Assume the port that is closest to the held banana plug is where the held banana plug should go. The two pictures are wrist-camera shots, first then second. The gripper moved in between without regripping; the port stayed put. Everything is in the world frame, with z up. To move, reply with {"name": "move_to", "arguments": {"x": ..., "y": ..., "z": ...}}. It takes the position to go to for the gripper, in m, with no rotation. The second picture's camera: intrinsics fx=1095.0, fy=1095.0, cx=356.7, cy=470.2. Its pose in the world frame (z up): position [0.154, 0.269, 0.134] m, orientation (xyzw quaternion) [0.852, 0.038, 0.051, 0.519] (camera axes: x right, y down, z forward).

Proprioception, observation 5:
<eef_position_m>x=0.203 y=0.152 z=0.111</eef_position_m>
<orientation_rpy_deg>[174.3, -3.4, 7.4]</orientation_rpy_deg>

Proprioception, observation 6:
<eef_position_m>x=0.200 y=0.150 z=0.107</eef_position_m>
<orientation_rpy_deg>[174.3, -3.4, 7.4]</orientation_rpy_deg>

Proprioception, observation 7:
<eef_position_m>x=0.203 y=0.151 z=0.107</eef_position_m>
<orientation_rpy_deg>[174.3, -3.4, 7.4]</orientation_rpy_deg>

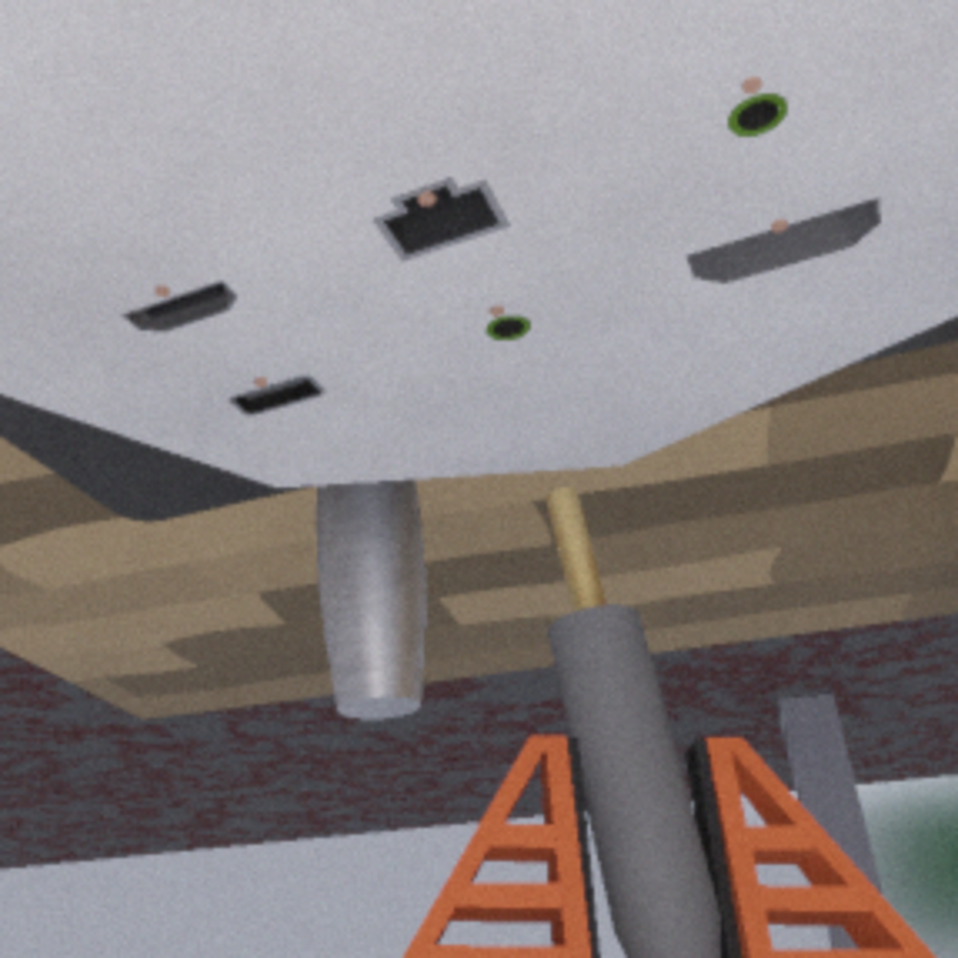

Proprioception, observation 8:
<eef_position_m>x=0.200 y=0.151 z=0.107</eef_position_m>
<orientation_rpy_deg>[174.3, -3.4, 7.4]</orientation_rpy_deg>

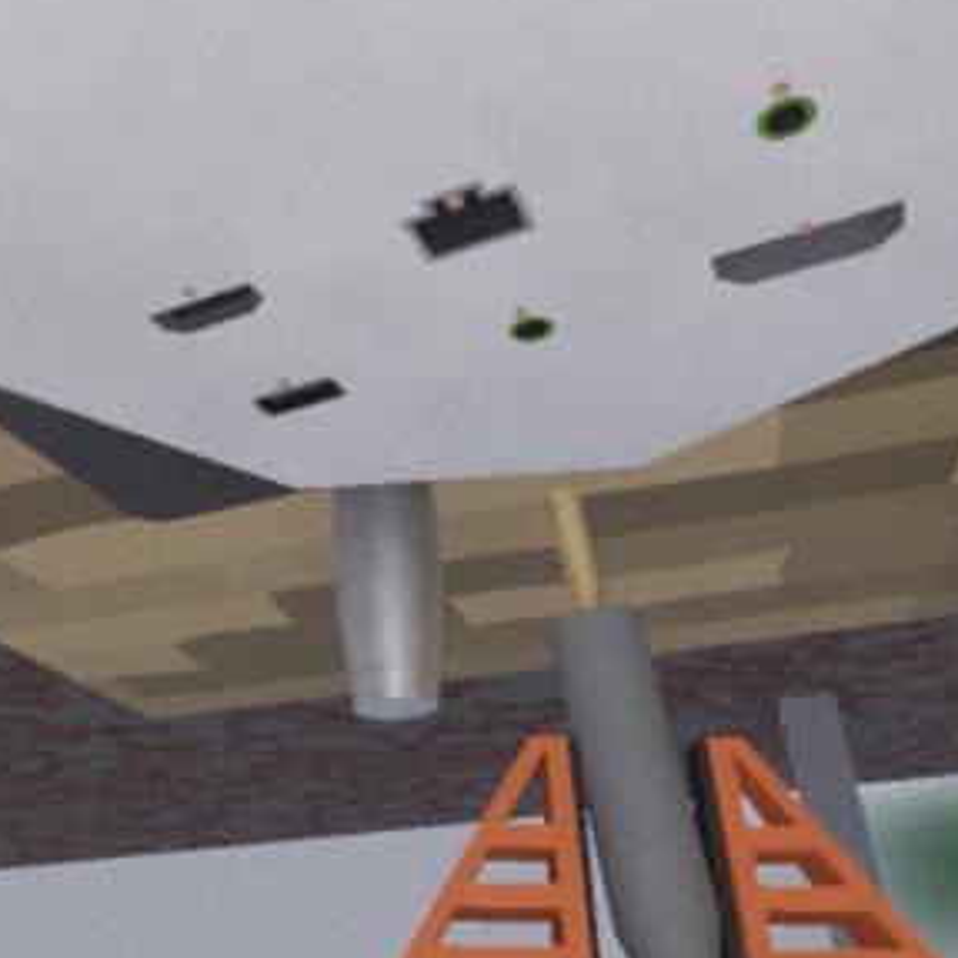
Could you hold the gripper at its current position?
{"name": "move_to", "arguments": {"x": 0.200, "y": 0.151, "z": 0.107}}
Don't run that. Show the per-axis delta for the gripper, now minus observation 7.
x=-0.003 y=0.000 z=0.000
